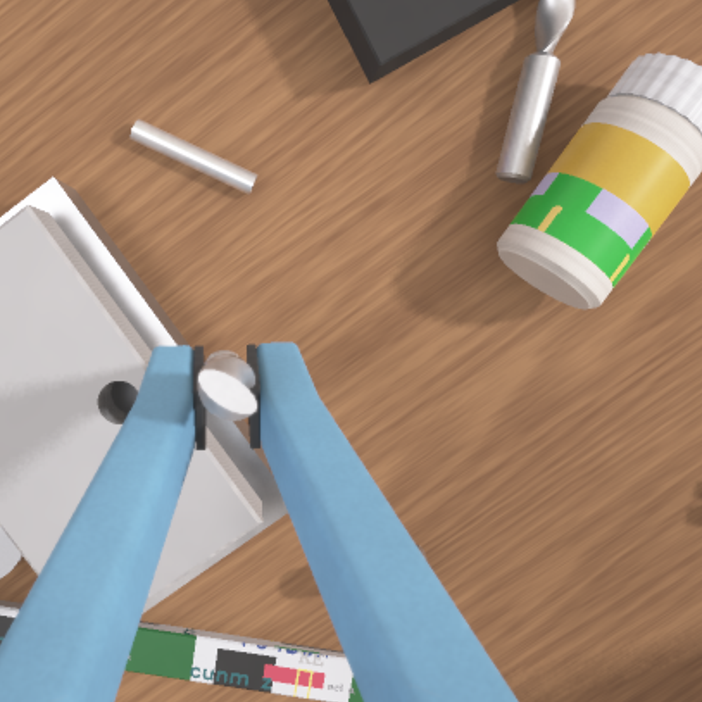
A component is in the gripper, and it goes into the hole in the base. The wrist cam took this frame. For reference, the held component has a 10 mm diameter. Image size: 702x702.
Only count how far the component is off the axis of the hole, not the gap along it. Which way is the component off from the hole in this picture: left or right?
right
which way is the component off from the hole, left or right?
right
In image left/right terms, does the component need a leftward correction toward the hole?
Yes
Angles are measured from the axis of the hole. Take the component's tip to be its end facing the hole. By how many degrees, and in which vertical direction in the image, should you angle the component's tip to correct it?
3.0° up
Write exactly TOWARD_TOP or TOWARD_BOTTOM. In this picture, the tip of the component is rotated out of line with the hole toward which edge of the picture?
TOWARD_BOTTOM
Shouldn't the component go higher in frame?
No
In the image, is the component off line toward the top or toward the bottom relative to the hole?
Toward the top
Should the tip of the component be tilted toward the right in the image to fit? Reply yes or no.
yes
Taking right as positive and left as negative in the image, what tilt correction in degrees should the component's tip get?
2.8°
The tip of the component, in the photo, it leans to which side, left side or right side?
left
